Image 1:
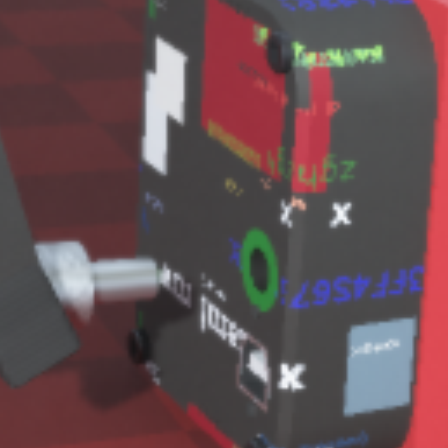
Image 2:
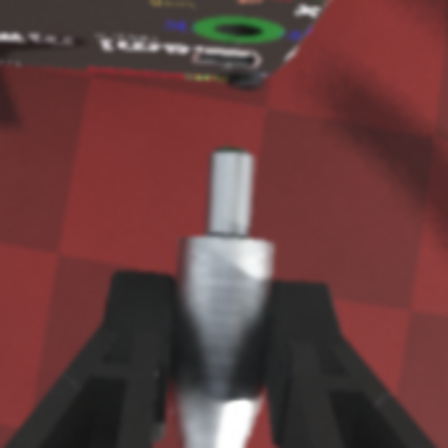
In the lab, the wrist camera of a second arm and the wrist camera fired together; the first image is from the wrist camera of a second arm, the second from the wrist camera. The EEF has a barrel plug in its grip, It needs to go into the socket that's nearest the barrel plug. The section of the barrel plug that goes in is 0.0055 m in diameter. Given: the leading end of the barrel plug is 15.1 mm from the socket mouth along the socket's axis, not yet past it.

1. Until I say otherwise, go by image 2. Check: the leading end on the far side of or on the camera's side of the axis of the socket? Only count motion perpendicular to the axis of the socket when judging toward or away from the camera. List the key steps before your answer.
Image 2: leading end at (232, 149), socket at (238, 30)
Image 1: leading end at (156, 277), socket at (259, 270)
Let g be the gap along the axis, d the offset away from image 2's camera, and s the offset to the right in image 2
s ≈ 0.1 mm
In image 2 it looks 14.3 mm out along the axis: 0.96 g + 0.27 d = 14.3
In image 1 it looks -0.9 mm across the axis (down is positive): 0.95 d + 0.31 s = -0.9
Solving: g = 15.2 mm, d = -1.0 mm
Answer: camera's side
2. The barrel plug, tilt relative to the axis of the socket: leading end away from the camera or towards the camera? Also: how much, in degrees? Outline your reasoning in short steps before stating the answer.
If it were straight, the barrel plug would be seen about 82° from end-on
It's seen about 80° from end-on
Its rear end leans 82 - 80 = 2° towards the camera, so its leading end points away from the camera
Answer: 2° away
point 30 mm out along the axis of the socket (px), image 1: (48, 298)
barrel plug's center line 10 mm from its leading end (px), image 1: (84, 284)
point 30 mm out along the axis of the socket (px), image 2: (223, 273)
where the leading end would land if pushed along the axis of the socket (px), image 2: (239, 28)
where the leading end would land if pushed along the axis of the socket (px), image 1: (260, 263)
